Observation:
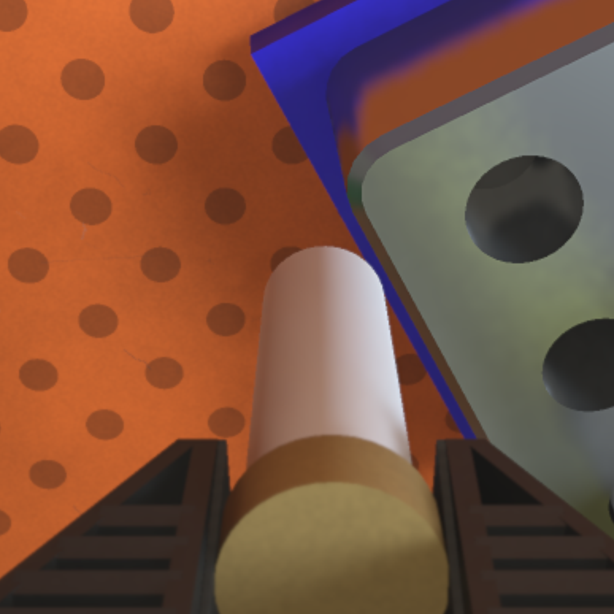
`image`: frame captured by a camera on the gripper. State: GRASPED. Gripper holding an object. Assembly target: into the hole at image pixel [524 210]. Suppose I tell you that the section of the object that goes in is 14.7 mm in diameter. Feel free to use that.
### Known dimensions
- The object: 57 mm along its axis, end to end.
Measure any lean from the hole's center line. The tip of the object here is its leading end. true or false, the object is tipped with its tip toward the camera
false
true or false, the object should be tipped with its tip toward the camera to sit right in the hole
true
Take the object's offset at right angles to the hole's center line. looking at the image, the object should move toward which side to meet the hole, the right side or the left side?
the right side
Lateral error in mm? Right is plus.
-28.4 mm
